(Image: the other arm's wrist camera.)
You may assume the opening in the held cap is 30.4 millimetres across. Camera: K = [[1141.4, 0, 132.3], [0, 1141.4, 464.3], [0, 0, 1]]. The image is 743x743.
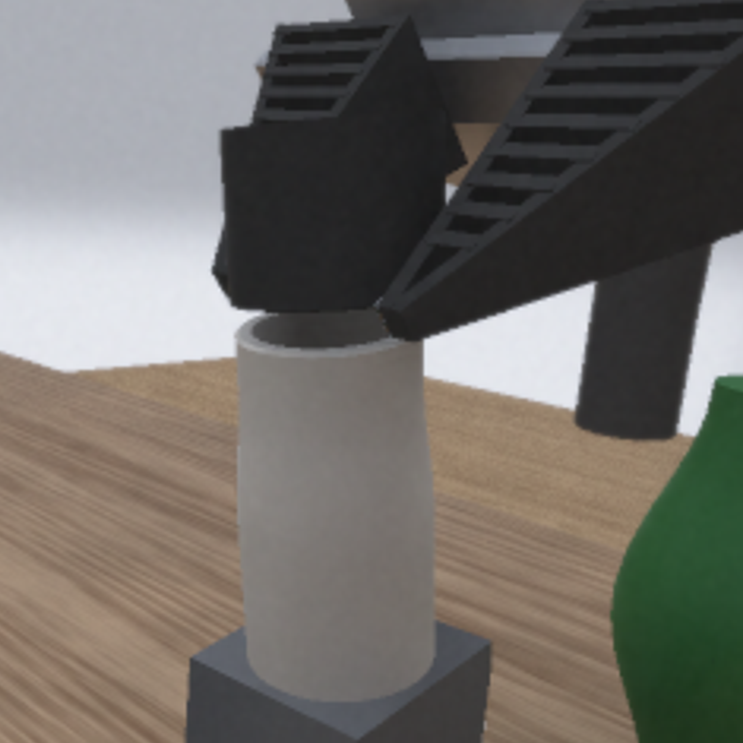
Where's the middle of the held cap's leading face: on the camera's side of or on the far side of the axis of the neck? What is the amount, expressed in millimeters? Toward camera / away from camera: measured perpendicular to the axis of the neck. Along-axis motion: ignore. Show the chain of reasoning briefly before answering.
Leading end at (336, 298), neck at (327, 325)
Gap along the axis ≈ 4.7 mm
Pushed straight on, it lands at (337, 327)
Its miss has a component of 2.4 px towards the camera
Scale that way ≈ 1.79 px/mm
Offset = 2.4 / 1.79 = 1.3 mm
Answer: 1.3 mm to the camera's side

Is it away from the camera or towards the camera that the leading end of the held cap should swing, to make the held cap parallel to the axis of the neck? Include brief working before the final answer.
If it were straight, the held cap would be seen about 75° from end-on
It's seen about 83° from end-on
Its back end leans 83 - 75 = 8° away from the camera, so its leading end points towards the camera
Answer: away

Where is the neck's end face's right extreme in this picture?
(419, 320)

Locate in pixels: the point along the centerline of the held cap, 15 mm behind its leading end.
(332, 198)

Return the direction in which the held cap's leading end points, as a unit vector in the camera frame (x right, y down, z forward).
[0.08, 0.97, 0.24]

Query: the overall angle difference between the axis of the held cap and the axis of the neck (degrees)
8
